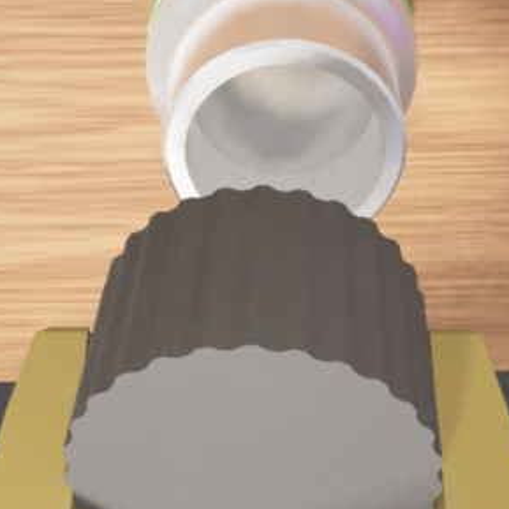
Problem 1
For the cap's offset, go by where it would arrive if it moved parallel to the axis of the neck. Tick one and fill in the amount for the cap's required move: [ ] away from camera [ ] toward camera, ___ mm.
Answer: Toward camera, 7.5 mm

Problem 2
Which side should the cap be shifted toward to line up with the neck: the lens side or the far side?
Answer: the lens side

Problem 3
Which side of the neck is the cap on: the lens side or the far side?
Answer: the far side

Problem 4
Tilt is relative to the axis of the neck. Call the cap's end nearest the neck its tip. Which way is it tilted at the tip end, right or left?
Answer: right

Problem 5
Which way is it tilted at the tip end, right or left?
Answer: right

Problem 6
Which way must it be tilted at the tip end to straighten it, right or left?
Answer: left

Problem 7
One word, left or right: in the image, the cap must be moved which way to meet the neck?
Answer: right

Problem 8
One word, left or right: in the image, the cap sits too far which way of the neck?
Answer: left
